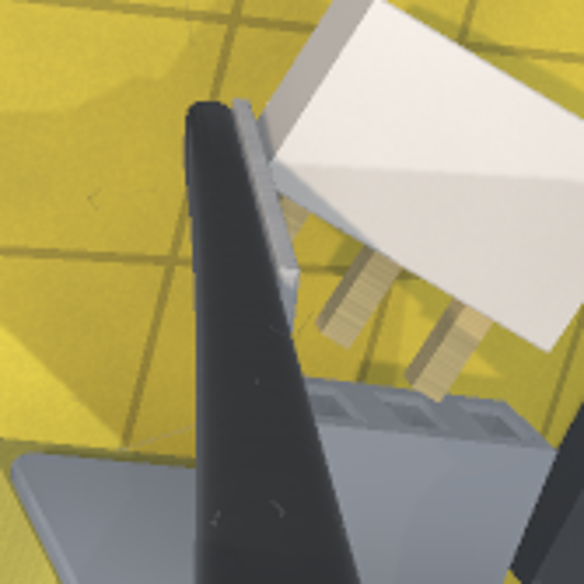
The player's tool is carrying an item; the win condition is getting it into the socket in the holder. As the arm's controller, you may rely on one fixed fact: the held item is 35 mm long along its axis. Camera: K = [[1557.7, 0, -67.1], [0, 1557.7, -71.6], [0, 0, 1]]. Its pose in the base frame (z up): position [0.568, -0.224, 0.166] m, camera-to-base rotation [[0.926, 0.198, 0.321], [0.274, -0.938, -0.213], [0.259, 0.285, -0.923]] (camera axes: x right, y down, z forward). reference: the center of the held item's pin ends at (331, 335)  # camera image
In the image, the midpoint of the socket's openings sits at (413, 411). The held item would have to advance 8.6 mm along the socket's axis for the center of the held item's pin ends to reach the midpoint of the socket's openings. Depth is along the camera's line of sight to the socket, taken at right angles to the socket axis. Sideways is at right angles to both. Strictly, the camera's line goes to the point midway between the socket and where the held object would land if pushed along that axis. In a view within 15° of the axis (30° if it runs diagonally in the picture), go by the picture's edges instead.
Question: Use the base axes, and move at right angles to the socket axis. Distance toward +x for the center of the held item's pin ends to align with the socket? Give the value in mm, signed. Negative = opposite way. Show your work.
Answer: Move to the right ≈ 11.2 mm, along [0.77, 0.00, 0.64]
Move away from the viewer ≈ 10.4 mm, along [0.64, 0.00, -0.77]
x: 11.2 × 0.77 + 10.4 × 0.64 = 15.3 mm
=> 15.3
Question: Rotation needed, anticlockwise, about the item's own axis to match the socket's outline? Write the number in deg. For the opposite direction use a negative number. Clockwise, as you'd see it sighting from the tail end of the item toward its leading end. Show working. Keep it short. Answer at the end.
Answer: Across its leading end, its midline runs from (227, 274) to (434, 396)
Matched to the socket, that would run from (240, 291) to (417, 377)
So it's rolled about 19° clockwise
=> 19
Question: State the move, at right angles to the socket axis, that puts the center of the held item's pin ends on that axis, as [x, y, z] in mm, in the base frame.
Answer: [15.3, 0.0, -0.8]
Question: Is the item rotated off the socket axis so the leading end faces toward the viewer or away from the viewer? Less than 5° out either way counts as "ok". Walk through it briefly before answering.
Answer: If it were straight, the item would be seen about 69° from end-on
It's seen about 79° from end-on
Its tail end leans 79 - 69 = 10° away from the viewer, so its leading end points toward the viewer
=> Toward
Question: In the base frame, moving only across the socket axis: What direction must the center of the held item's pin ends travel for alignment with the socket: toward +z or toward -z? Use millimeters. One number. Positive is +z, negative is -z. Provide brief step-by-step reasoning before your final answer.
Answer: Move to the right ≈ 11.2 mm, along [0.77, 0.00, 0.64]
Move away from the viewer ≈ 10.4 mm, along [0.64, 0.00, -0.77]
z: 11.2 × 0.64 + 10.4 × -0.77 = -0.8 mm
=> -0.8
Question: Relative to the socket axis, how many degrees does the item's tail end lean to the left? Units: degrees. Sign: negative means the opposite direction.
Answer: -12
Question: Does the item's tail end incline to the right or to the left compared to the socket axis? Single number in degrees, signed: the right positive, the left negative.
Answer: 12
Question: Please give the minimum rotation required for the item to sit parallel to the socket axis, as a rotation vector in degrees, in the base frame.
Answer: [1, 0, 16]
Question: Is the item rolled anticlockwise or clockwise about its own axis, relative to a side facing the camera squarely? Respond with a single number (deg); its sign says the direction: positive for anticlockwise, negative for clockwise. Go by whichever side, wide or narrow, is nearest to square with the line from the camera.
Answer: 22
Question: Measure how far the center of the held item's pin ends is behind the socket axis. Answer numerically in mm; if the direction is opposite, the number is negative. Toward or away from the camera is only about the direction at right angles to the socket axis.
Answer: -10.4
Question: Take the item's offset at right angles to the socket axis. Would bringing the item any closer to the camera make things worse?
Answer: Yes
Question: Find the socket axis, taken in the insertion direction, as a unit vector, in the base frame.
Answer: [0.00, -1.00, 0.00]
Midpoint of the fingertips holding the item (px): (433, 143)
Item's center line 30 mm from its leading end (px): (477, 112)
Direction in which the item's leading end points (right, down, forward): [-0.51, 0.85, 0.10]
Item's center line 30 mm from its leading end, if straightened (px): (421, 92)
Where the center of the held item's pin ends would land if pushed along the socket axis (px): (306, 402)
